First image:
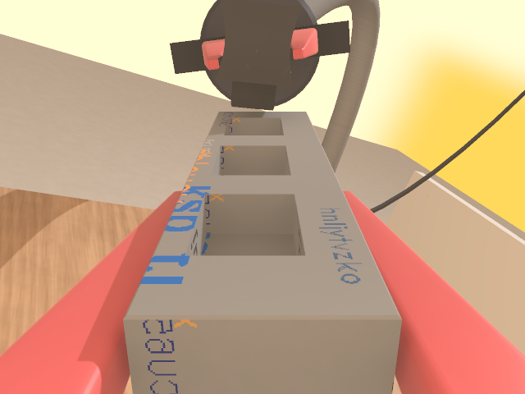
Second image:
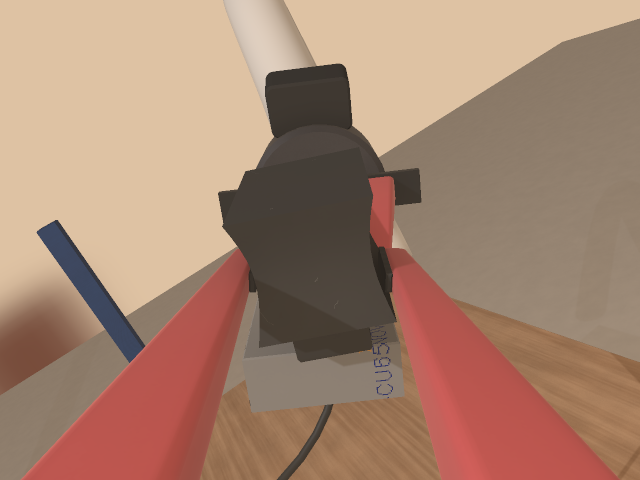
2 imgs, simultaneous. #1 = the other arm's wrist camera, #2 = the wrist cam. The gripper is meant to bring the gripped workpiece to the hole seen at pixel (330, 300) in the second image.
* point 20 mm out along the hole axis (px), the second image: (322, 238)
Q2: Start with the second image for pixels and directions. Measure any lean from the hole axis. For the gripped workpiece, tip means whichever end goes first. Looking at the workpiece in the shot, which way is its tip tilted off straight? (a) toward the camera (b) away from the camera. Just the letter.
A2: b
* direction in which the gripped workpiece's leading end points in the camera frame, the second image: [0.21, 0.90, 0.38]
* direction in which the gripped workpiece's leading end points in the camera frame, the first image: [-0.09, 0.95, 0.28]
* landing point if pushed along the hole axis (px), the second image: (335, 339)
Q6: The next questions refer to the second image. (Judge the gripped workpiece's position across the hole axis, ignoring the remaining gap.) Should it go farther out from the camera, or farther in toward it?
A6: Farther out from the camera, 24.9 mm.
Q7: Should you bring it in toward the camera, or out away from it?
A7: Out away from it
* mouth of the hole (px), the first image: (254, 125)
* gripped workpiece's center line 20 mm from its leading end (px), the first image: (257, 58)
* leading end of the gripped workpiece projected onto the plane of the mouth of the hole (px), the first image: (253, 113)
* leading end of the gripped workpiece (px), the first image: (253, 105)
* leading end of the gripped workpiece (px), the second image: (334, 327)
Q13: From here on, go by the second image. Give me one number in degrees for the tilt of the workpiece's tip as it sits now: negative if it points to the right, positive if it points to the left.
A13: -6°
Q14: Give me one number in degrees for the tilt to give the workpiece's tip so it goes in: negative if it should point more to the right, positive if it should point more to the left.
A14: +6°
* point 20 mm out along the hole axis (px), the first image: (254, 74)
